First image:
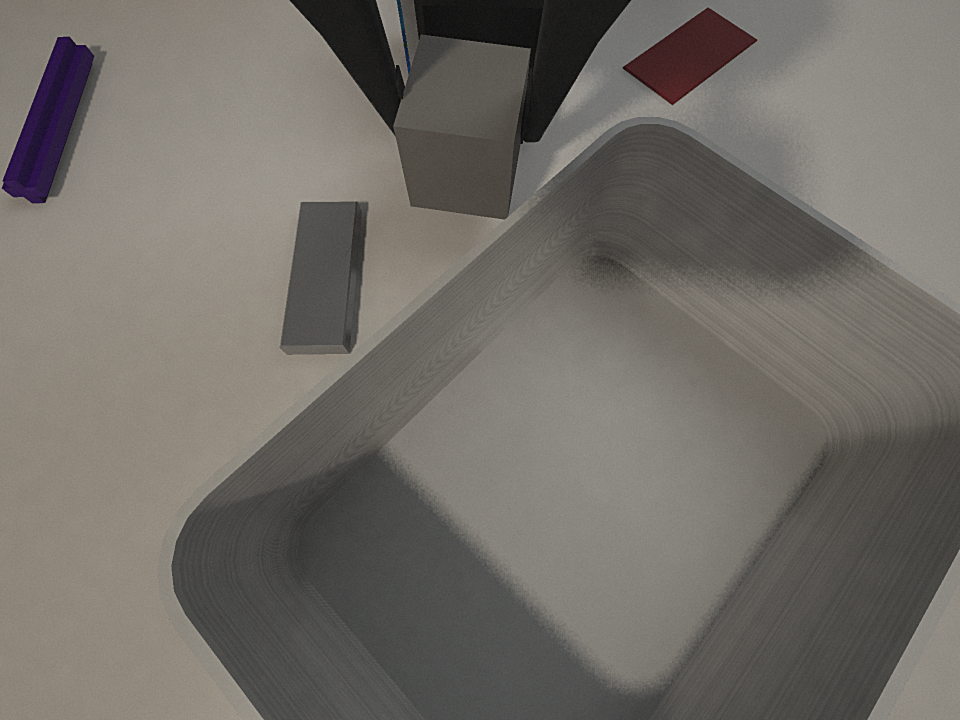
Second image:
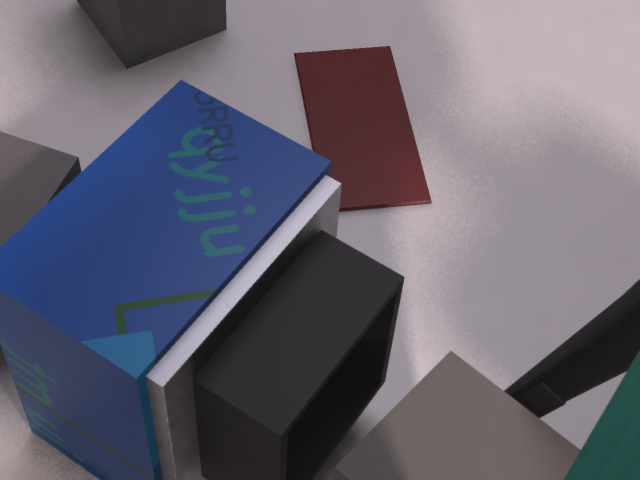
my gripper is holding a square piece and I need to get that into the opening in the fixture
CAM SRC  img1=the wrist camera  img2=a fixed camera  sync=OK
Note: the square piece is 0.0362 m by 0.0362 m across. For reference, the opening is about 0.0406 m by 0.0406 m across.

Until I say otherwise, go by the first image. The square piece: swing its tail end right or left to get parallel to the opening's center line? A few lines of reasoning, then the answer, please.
Leading end at (476, 90)
30 mm back along its center line: (461, 155)
If it were straight, that would be at (474, 156)
The difference has a component of 12.9 px left
At about 2.95 px/mm, that's 12.9 / 2.95 = 4.4 mm
Its tail end leans asin(4.4 / 30) = 8° that way, so its leading end points right
Answer: right
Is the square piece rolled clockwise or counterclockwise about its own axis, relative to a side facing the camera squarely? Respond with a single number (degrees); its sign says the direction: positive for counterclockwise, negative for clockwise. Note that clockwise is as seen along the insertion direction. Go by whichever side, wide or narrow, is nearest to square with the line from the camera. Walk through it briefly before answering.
Across its leading end, its midline runs from (426, 84) to (525, 97)
Square to the camera, that would run from (426, 75) to (523, 106)
So it's rolled about 12° counterclockwise
Answer: +12
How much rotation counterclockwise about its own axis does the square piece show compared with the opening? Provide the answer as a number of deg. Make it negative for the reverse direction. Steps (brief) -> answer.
Across its leading end, its midline runs from (426, 84) to (525, 97)
Matched to the opening, that would run from (426, 84) to (525, 97)
So it's rolled about 0°
Answer: 0
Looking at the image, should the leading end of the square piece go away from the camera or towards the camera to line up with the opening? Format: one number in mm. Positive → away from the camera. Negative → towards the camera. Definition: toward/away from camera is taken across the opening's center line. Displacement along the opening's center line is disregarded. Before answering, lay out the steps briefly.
The first image: leading end at (476, 90), opening at (483, 64)
The second image: leading end at (386, 446), opening at (339, 405)
Let g be the gap along the axis, d the offset away from the first image's camera, and s the offset to the right in the first image
s ≈ -2.3 mm
In the first image it looks 8.2 mm out along the axis: 0.61 g + 0.79 d + 0.01 s = 8.2
In the second image it looks 13.1 mm out along the axis: 0.98 g + 0.19 d + 0.1 s = 13.1
Solving: g = 13.6 mm, d = -0.1 mm
Answer: +0.1
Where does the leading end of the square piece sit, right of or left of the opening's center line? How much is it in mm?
2.3 mm left
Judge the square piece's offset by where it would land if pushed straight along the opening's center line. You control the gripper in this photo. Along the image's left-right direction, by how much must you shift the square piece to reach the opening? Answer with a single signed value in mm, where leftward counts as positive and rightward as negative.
-2.3 mm
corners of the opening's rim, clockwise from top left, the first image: (422, 5), (544, 8), (532, 111), (433, 109)
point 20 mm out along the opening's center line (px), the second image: (417, 454)
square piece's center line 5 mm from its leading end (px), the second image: (404, 461)
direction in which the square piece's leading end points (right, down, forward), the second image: [-0.74, -0.56, 0.37]
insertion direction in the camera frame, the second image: [-0.83, -0.47, 0.30]
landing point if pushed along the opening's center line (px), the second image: (333, 413)
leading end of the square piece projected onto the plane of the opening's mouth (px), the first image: (476, 63)
